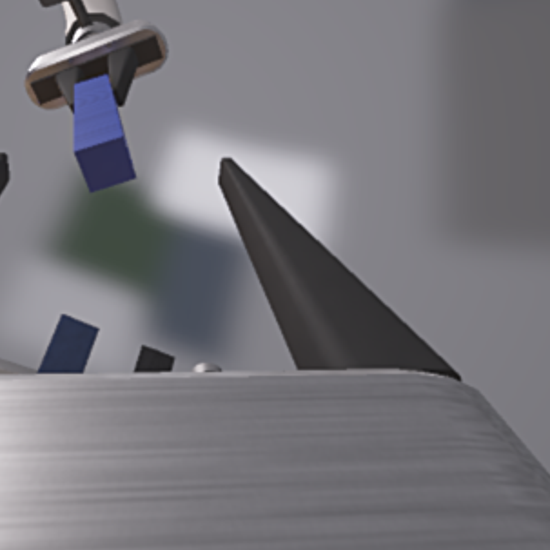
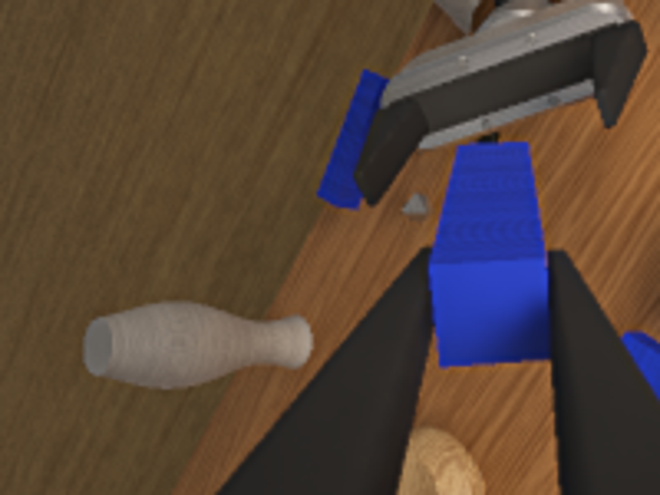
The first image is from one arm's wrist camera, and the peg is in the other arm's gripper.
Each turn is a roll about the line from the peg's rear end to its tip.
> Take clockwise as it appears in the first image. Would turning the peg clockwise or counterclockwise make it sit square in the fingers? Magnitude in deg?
counterclockwise, 4°
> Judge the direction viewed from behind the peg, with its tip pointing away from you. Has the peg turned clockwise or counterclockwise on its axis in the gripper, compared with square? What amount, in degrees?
counterclockwise, 4°
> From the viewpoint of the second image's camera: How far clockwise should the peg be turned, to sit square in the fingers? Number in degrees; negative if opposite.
4
